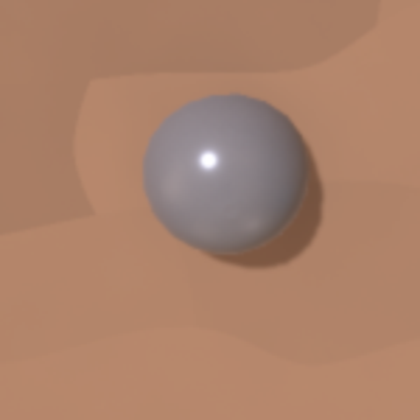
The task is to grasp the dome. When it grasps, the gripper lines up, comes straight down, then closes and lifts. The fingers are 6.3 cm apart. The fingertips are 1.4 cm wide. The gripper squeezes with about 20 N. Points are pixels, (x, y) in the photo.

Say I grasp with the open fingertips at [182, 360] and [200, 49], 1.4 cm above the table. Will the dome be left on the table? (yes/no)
yes
